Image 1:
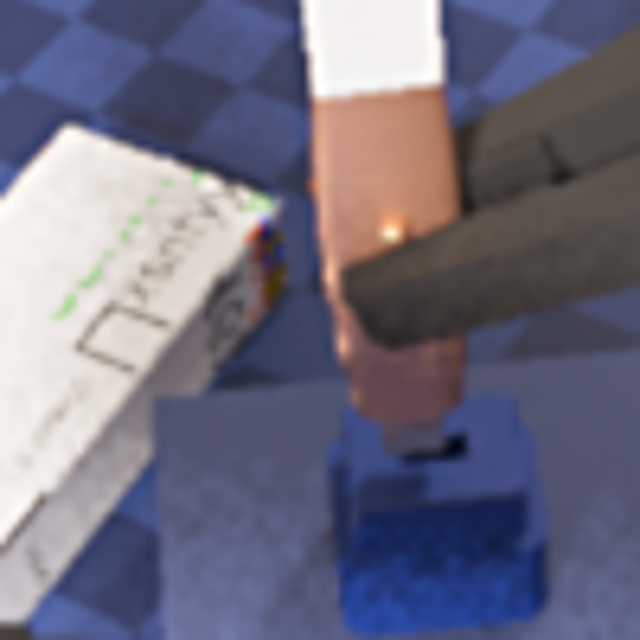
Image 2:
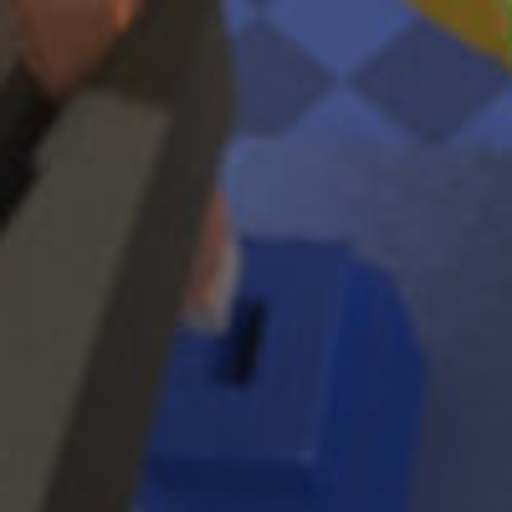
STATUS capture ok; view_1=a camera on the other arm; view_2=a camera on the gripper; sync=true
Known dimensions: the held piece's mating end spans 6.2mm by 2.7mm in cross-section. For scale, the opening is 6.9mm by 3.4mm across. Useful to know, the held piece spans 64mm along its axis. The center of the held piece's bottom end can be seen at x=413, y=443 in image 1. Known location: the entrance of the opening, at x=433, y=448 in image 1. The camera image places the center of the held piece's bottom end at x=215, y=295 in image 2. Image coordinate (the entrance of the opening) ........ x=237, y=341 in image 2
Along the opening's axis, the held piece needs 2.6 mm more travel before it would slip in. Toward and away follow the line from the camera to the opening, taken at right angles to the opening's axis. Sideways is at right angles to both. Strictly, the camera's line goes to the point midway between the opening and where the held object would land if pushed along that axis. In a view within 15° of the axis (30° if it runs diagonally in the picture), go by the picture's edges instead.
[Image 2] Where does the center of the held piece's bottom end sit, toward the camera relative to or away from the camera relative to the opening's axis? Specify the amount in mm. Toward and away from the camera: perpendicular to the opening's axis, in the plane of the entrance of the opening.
away, 2.4 mm

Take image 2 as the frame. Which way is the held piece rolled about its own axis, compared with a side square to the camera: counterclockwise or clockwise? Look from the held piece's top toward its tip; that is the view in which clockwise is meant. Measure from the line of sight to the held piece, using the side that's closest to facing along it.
clockwise
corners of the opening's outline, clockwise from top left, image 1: x=397, y=439, x=466, y=432, x=469, y=457, x=400, y=464
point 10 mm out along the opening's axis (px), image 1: x=430, y=379
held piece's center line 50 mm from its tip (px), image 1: x=373, y=44
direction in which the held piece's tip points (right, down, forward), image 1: [0.10, 0.58, 0.81]
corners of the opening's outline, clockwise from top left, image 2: x=225, y=297, x=269, y=299, x=251, y=386, x=205, y=383
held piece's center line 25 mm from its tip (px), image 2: x=110, y=63
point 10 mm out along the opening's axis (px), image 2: x=197, y=263
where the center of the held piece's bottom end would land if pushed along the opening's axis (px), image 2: x=225, y=315
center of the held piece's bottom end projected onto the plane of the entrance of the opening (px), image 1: x=415, y=460
